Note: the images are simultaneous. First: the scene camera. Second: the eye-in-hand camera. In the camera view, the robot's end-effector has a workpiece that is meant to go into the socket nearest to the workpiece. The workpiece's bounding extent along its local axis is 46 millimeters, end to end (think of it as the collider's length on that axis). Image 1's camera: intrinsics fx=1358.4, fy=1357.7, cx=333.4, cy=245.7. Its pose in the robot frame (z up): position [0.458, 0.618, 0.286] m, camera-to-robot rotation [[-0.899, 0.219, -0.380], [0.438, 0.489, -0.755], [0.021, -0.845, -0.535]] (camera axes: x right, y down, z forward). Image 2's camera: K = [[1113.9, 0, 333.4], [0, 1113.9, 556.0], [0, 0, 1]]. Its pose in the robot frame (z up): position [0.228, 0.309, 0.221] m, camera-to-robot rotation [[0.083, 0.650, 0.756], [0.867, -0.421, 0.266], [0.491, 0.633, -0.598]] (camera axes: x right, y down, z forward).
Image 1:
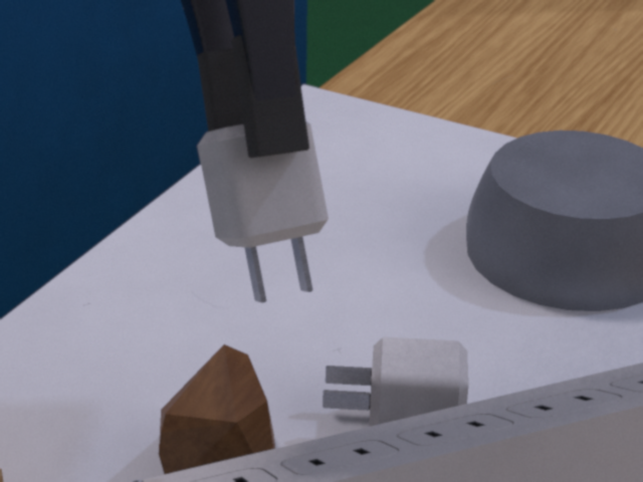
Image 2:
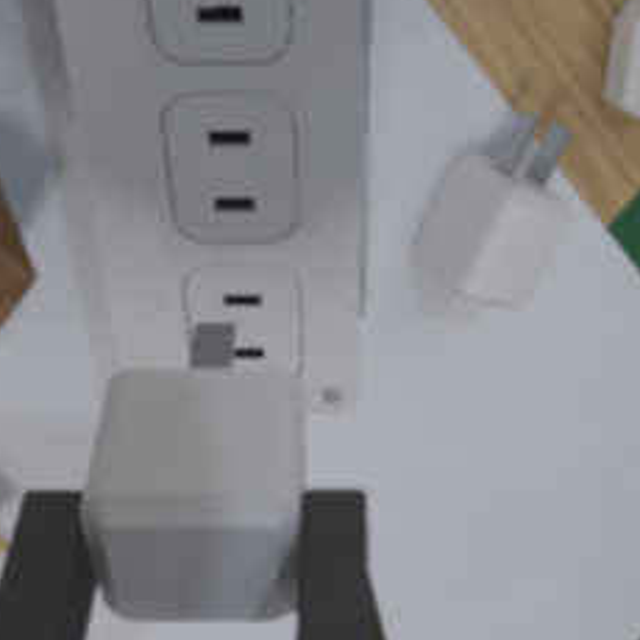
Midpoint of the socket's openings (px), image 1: [339, 456]
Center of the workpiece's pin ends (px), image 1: [284, 296]
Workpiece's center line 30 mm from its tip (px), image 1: [262, 183]
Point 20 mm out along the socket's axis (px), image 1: [327, 382]
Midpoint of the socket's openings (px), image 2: [232, 172]
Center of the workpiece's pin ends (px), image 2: [219, 357]
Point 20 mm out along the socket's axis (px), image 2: [224, 230]
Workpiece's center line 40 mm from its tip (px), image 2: [197, 545]
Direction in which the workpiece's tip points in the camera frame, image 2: [0.00, -0.75, 0.66]
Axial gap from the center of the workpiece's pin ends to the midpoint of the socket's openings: 44.6 mm
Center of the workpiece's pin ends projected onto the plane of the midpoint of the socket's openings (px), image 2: [236, 211]
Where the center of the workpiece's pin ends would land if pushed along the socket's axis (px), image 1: [311, 463]

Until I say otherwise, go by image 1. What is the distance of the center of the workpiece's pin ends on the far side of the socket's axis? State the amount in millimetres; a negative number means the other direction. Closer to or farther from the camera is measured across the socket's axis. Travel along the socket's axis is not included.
-2.5

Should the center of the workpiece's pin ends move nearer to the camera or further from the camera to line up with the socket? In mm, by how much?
Further, 2.5 mm

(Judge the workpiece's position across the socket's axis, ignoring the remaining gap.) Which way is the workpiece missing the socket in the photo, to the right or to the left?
It's missing it to the left.

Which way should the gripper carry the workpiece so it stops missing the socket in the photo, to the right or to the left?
It should carry it to the right.

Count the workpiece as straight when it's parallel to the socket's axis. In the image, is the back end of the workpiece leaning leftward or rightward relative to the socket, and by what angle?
Leftward, 2°

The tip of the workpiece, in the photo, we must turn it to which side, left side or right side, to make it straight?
left

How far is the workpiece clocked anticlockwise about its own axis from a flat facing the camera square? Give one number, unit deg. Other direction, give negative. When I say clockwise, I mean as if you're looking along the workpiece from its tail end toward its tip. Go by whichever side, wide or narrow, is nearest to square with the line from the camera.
16
